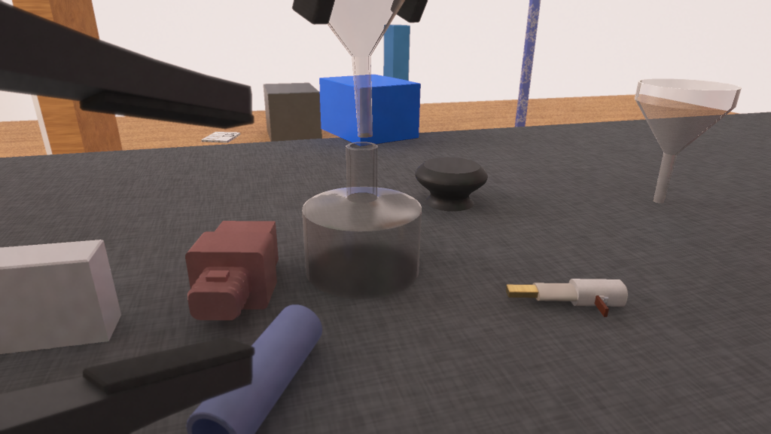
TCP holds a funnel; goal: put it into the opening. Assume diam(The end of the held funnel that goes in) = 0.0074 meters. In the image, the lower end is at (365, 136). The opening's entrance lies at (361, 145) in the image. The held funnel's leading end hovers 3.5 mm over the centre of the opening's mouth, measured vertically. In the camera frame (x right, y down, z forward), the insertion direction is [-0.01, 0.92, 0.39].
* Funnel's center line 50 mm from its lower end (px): (358, 2)
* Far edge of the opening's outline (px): (361, 142)
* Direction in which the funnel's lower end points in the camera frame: [0.04, 0.93, 0.35]
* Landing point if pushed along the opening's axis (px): (365, 144)
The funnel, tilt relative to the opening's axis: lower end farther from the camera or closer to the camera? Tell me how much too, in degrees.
Closer, 2°
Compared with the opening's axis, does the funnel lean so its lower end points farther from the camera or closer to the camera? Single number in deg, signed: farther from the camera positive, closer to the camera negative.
-2
